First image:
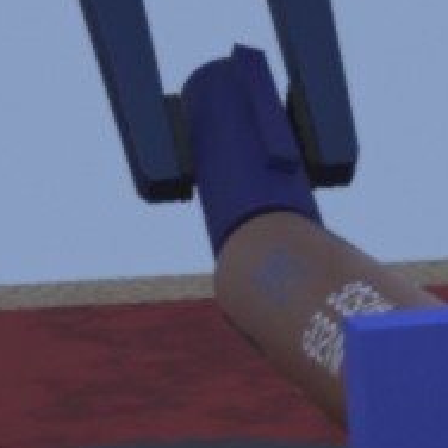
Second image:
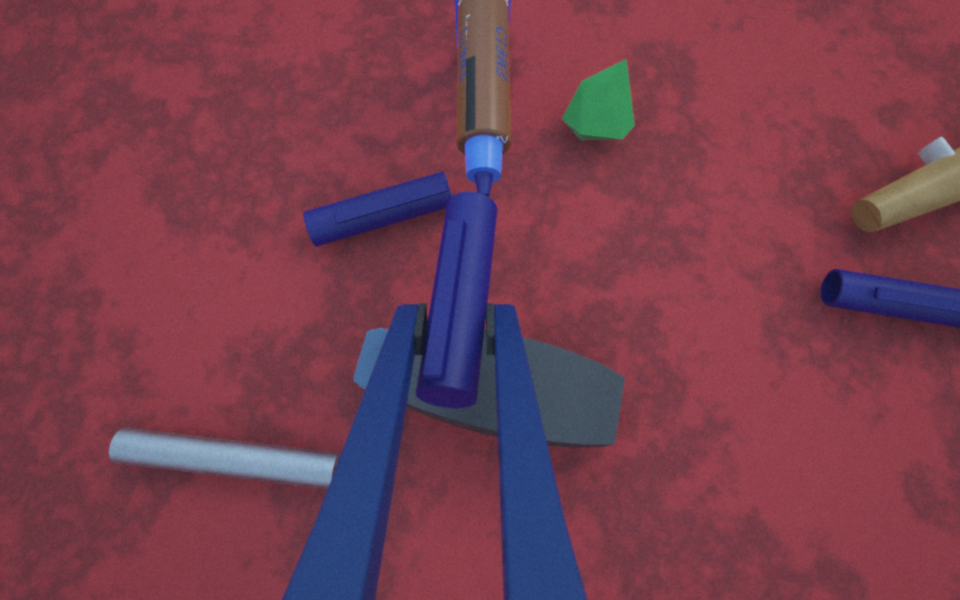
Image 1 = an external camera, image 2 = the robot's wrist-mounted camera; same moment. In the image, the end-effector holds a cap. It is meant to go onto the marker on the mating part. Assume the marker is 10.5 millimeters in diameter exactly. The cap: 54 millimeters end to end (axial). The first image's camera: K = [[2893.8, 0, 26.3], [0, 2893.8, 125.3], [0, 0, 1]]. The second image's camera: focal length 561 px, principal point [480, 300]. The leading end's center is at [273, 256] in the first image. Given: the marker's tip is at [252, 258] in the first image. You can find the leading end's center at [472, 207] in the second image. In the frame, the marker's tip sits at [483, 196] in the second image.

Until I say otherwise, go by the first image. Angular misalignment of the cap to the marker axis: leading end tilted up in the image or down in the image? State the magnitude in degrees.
down, 13.5 degrees

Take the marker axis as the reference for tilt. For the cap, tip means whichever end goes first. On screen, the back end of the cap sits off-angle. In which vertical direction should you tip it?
Down

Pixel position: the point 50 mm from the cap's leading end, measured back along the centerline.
[231, 115]

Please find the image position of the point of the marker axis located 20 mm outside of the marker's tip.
[220, 234]

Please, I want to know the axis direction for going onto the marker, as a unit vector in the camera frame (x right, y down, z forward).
[0.12, 0.10, -0.99]

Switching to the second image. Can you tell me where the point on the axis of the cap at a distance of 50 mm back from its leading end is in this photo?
[448, 380]

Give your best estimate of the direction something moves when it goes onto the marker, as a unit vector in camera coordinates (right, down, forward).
[0.00, -0.96, 0.29]

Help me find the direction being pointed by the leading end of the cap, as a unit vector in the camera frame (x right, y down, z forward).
[0.10, -0.86, 0.50]

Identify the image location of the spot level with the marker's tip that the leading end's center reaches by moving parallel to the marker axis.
[472, 197]

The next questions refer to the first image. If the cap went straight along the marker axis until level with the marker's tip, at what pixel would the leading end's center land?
[278, 260]

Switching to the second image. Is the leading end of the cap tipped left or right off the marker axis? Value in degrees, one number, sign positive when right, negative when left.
5.8
